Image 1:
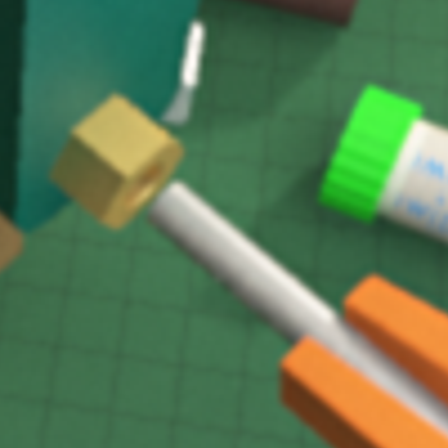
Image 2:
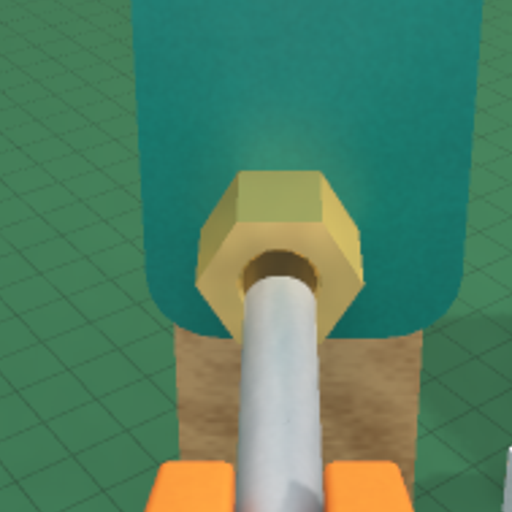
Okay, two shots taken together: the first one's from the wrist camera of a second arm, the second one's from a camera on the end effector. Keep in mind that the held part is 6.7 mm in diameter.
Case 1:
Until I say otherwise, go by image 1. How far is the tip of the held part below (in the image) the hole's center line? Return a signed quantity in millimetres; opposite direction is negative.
-0.1

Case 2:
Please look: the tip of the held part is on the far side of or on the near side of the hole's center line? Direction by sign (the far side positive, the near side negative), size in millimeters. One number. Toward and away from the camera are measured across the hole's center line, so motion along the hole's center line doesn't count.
-0.1

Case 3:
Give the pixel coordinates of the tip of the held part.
(163, 202)

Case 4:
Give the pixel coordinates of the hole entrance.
(143, 185)

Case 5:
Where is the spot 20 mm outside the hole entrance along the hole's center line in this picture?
(258, 283)

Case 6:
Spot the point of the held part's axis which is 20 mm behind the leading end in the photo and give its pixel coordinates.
(280, 301)

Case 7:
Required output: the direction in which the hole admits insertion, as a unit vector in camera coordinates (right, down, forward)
[-0.68, -0.63, 0.38]

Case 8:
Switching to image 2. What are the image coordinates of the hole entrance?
(279, 285)

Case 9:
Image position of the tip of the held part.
(279, 305)

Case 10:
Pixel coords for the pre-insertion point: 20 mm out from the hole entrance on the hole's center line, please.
(279, 424)

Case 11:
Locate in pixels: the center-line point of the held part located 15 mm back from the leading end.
(279, 411)

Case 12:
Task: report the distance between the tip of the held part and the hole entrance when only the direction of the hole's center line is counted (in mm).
3.6

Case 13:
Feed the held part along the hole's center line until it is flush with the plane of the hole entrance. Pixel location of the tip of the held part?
(279, 283)

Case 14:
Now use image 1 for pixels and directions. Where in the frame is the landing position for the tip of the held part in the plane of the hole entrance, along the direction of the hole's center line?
(143, 185)

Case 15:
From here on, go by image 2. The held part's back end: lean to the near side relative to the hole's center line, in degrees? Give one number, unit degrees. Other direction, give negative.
0
